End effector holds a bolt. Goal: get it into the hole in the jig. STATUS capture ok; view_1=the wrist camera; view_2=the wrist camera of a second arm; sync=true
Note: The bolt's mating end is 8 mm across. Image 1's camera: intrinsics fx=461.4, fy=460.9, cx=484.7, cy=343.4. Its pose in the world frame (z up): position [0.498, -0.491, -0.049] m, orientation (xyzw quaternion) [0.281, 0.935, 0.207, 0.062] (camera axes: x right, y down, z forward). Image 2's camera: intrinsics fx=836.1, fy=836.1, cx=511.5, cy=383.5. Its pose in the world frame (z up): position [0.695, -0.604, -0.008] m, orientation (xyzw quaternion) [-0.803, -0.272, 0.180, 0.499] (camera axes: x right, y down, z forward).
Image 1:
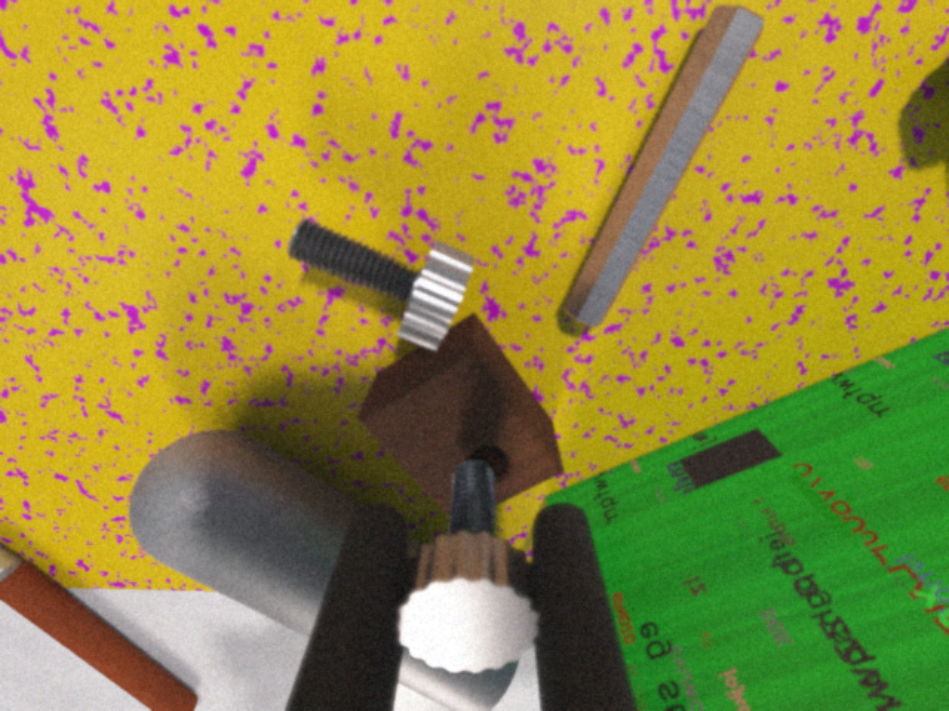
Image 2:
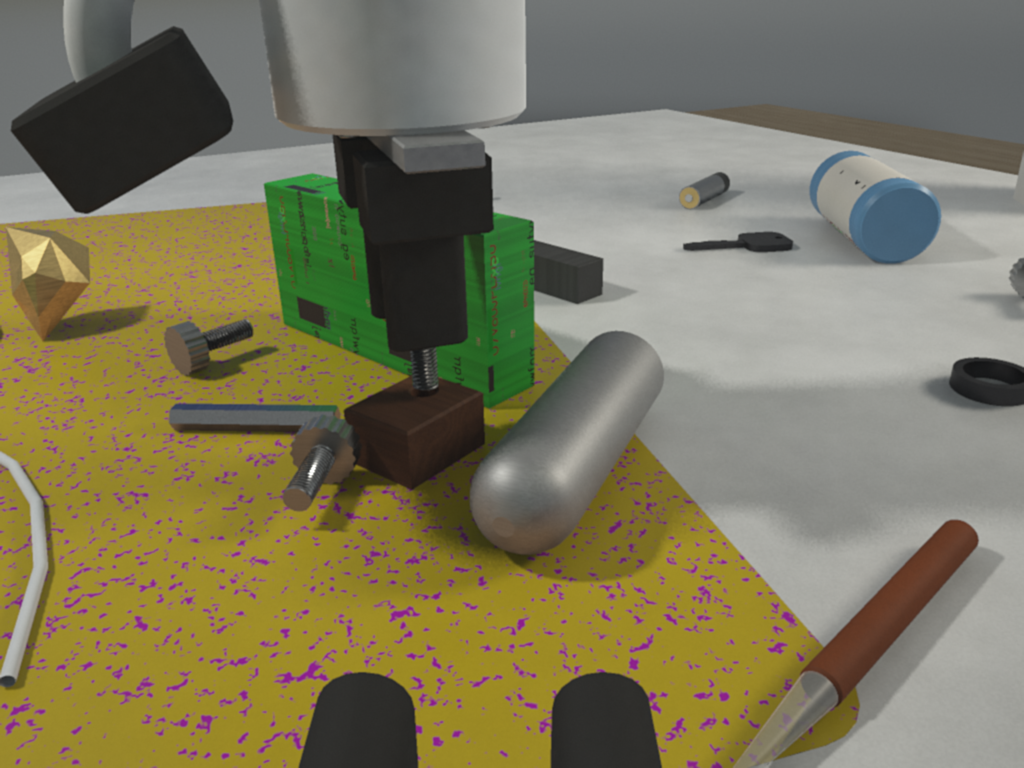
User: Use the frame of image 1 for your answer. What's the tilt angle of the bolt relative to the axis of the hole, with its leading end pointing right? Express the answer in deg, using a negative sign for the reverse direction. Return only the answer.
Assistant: 0
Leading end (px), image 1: [473, 475]
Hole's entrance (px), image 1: [488, 464]
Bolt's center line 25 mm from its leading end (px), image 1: [469, 594]
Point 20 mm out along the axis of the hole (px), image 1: [489, 548]
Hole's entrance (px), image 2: [423, 390]
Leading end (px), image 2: [425, 385]
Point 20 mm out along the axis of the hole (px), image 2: [419, 329]
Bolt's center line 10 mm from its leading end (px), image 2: [423, 355]
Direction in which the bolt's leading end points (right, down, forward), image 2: [0.02, 0.90, 0.44]
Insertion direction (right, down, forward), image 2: [0.02, 0.90, 0.44]
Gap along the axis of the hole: 3.0 mm
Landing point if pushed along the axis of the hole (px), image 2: [426, 394]
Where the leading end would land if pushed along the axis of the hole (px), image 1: [473, 465]
